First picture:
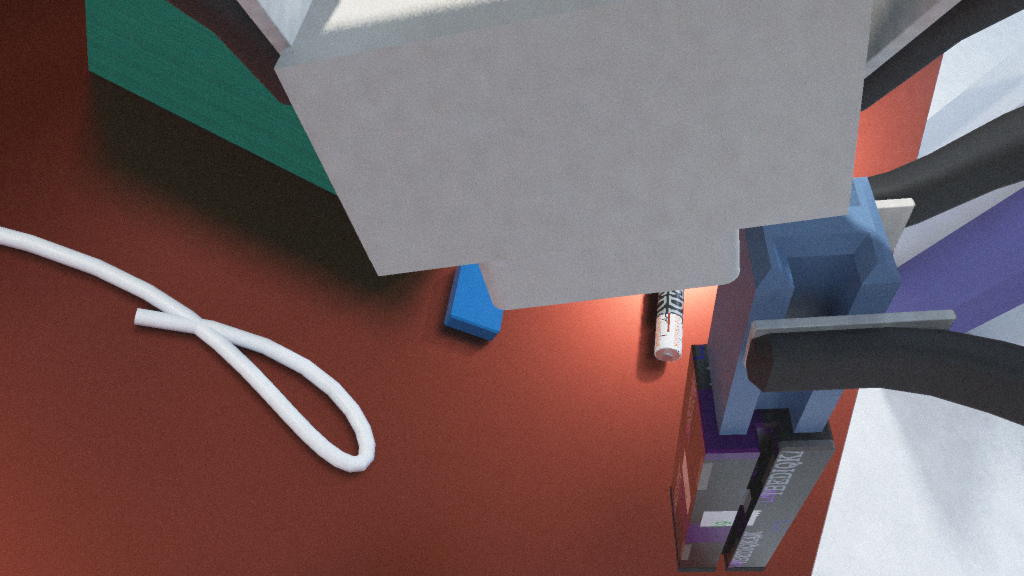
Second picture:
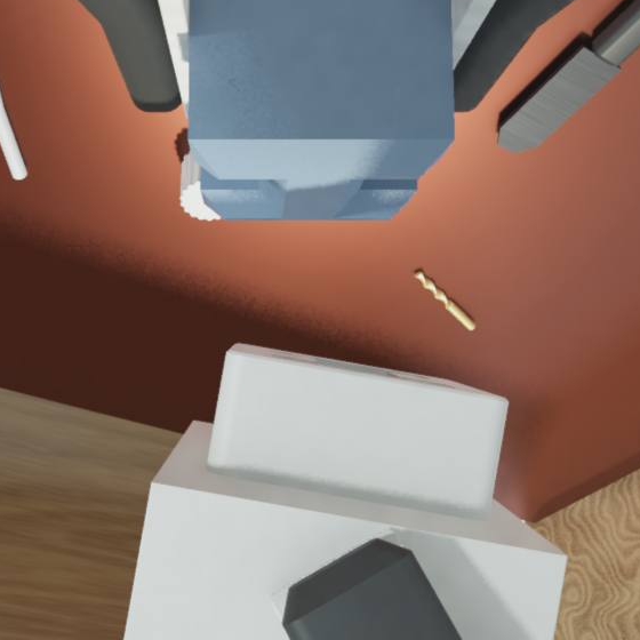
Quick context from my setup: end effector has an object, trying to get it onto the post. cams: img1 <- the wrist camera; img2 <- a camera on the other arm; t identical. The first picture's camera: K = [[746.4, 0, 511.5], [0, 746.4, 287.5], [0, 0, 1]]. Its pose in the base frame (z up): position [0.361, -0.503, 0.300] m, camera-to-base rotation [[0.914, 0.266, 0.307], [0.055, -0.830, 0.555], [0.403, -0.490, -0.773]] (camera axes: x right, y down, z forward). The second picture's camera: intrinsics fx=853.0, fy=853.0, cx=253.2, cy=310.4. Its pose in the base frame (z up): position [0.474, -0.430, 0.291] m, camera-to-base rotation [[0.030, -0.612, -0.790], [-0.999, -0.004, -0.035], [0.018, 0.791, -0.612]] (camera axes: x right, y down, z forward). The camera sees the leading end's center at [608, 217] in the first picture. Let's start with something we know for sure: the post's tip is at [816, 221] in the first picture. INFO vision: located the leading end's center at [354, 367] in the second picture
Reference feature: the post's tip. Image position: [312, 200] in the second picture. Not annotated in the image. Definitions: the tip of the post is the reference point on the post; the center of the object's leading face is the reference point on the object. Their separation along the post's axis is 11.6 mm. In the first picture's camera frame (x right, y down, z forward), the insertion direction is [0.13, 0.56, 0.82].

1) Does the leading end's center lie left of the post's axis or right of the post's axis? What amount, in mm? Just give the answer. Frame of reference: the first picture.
left, 26 mm
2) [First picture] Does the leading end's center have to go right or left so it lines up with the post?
right
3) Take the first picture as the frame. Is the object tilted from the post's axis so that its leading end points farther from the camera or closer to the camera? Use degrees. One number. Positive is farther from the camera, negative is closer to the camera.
-8.2
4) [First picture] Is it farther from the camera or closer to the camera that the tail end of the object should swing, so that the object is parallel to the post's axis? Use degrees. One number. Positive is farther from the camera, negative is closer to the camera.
-8.2
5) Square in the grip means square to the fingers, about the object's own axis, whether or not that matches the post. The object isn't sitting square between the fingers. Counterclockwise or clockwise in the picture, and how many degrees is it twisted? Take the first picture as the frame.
Clockwise, 1.8°
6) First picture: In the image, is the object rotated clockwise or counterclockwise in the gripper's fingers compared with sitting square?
clockwise
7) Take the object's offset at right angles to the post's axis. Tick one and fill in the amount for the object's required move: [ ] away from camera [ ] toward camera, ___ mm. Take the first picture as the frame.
Away from camera, 13 mm
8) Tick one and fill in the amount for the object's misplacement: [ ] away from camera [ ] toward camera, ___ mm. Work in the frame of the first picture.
Toward camera, 13 mm
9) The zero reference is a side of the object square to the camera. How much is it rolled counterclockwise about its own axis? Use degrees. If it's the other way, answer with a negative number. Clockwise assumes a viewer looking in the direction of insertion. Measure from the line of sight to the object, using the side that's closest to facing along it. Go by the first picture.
-4.5
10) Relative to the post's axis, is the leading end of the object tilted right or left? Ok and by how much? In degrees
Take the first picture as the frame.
right, 8.3°
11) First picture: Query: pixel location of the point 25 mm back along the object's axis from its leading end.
[573, 26]
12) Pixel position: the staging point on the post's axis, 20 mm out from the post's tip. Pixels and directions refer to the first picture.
[853, 110]
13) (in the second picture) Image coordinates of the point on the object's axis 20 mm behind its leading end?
[322, 547]
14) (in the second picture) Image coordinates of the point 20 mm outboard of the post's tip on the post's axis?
[314, 458]
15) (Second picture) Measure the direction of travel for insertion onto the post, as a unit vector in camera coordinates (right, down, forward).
[0.00, -0.99, 0.12]
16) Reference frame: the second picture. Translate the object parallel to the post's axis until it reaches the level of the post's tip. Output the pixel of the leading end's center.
[352, 262]
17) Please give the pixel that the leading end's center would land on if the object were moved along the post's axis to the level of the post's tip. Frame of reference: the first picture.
[609, 272]
